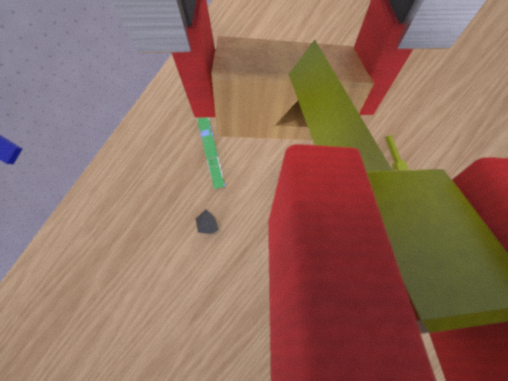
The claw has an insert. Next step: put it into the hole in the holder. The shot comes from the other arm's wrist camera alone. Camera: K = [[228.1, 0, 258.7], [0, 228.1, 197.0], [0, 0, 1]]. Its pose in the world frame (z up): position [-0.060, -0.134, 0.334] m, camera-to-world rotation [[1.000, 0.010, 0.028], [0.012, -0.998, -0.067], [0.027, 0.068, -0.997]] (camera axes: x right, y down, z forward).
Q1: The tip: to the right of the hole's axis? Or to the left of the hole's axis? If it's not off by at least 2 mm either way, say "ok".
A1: right
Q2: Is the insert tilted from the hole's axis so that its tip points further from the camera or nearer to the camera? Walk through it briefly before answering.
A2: If it were straight, the insert would be seen about 28° from end-on
It's seen about 31° from end-on
Its back end leans 31 - 28 = 3° further from the camera, so its tip points nearer to the camera
So: nearer
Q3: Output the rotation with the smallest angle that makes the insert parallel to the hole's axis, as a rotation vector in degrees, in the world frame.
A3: [0, -3, -4]
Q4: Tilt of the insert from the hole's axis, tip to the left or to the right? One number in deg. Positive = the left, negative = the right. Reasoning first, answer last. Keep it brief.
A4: Tip at [308, 63]
50 mm back along its center line: [399, 249]
If it were straight, that would be at [365, 251]
The difference has a component of 35.9 px to the right
At about 8.23 px/mm, that's 35.9 / 8.23 = 4.4 mm
Its back end leans asin(4.4 / 50) = 5° that way, so its tip points to the left
So: +5
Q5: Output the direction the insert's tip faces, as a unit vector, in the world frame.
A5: [-0.11, 0.78, -0.61]
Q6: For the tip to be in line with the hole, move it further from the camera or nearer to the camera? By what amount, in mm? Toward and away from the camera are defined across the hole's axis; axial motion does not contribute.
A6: 17.2 mm further
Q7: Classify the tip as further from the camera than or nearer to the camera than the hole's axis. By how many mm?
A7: 17.2 mm nearer
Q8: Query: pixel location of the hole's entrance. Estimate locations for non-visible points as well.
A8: [294, 118]
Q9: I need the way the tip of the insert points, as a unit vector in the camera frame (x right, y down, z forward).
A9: [-0.12, -0.82, 0.56]
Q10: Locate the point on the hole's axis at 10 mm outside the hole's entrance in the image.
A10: [297, 139]
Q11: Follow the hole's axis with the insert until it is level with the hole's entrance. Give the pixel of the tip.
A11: [307, 58]
